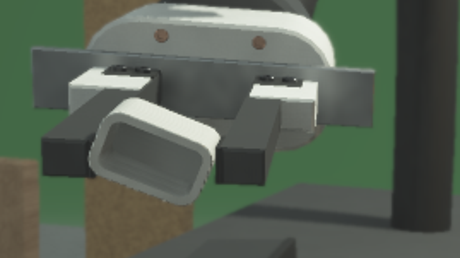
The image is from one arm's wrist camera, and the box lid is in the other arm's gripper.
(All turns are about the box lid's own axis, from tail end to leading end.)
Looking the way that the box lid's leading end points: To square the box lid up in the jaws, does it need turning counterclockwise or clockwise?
Clockwise
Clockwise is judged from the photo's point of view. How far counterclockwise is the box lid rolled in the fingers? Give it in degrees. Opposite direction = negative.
-20
